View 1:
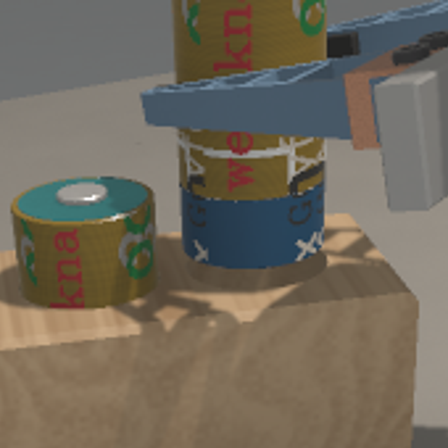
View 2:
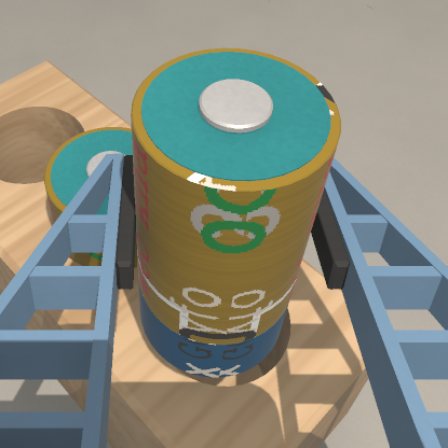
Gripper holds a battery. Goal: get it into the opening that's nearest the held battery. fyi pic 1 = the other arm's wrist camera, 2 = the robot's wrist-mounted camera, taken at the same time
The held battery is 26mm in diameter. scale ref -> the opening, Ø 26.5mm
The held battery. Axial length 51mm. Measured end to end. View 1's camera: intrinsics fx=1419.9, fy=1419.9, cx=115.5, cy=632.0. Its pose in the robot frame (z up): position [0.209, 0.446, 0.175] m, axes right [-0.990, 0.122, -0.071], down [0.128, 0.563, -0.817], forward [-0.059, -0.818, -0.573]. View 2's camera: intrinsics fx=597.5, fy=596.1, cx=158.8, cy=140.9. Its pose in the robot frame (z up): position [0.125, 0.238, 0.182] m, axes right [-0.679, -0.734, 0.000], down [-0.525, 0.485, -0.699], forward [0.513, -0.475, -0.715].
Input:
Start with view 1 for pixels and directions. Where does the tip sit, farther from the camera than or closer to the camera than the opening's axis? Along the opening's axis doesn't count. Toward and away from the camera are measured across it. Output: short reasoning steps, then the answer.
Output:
View 1: tip at (253, 244), opening at (256, 263)
View 2: tip at (210, 308), opening at (220, 316)
Let g be the gap along the axis, d the offset away from view 1's camera, and s the offset to the right in view 1
s ≈ -0.6 mm
In view 1 it looks 3.3 mm out along the axis: 0.94 g + 0.35 d = 3.3
In view 2 it looks -2.0 mm across the axis (right is positive): 0.73 d + 0.69 s = -2.0
Solving: g = 4.3 mm, d = -2.2 mm
=> closer
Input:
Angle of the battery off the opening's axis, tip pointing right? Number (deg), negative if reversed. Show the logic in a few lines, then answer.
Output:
Tip at (253, 244)
30 mm back along its center line: (250, 75)
If it were straight, that would be at (250, 75)
The difference has a component of 0.0 px right
At about 5.83 px/mm, that's 0.0 / 5.83 = 0.0 mm
Its upper end leans asin(0.0 / 30) = 0° that way
=> 0
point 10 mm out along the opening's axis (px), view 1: (255, 210)
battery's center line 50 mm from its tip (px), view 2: (235, 108)
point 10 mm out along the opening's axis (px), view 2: (224, 289)
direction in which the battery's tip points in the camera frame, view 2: [0.00, 0.70, 0.71]
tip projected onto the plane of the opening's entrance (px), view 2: (209, 320)
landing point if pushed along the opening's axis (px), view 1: (253, 267)
